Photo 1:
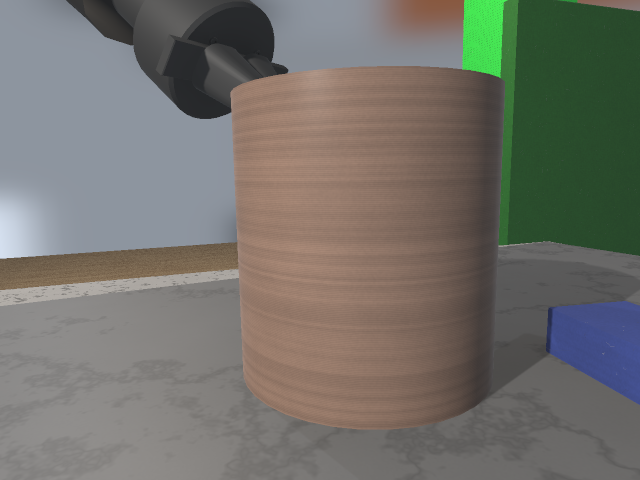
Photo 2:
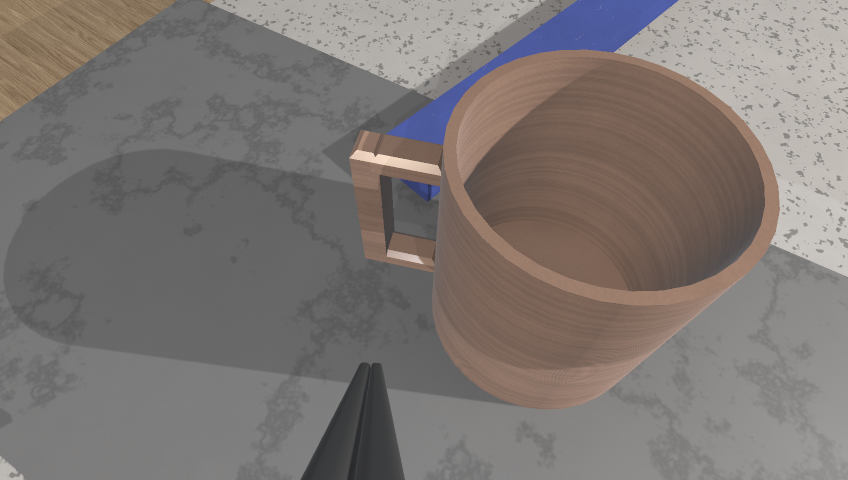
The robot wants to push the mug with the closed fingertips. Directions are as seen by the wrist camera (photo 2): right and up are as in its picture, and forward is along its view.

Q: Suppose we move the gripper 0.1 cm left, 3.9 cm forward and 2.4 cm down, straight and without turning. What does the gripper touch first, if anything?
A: Nothing

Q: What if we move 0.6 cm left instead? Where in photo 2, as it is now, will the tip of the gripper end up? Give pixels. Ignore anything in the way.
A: (345, 388)

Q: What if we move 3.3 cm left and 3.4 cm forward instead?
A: (272, 355)

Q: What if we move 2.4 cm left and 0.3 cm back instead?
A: (263, 393)

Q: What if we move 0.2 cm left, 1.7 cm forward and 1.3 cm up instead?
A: (371, 320)
